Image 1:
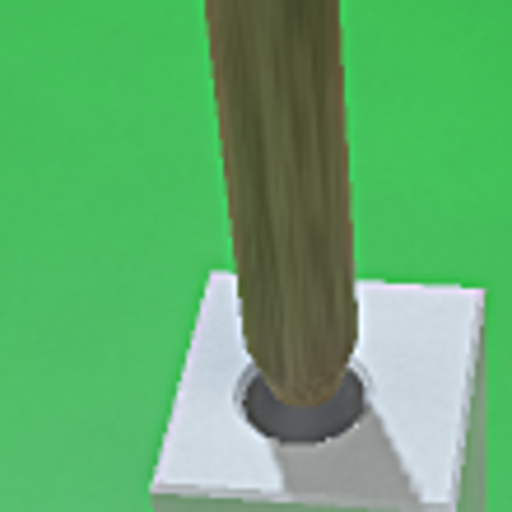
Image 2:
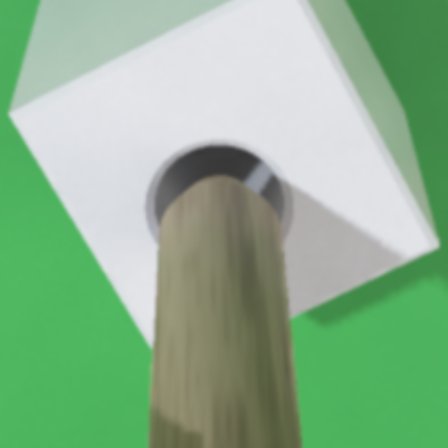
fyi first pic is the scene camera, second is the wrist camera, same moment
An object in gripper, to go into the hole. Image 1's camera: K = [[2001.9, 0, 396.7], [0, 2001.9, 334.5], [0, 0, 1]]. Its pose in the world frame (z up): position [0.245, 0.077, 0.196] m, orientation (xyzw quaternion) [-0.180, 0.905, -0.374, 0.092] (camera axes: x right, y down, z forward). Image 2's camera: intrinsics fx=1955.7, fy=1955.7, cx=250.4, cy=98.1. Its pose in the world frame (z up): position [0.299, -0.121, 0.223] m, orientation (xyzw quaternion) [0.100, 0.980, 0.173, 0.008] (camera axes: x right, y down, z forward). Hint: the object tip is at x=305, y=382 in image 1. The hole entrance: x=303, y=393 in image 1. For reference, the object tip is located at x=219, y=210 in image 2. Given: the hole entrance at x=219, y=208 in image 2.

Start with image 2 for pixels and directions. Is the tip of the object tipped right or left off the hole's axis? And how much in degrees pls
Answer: Left, 0.4 degrees
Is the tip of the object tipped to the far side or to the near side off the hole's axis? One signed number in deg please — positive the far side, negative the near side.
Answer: -0.1
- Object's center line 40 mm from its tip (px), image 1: x=277, y=69
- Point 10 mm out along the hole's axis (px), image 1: x=297, y=323
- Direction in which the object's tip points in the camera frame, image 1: [0.03, 0.71, 0.71]
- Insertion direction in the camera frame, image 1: [0.03, 0.71, 0.70]
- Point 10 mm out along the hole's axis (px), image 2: x=219, y=251
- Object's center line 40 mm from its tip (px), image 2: x=224, y=415
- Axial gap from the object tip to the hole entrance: 1 mm
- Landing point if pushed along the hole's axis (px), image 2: x=219, y=204
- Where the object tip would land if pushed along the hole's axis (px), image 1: x=306, y=390
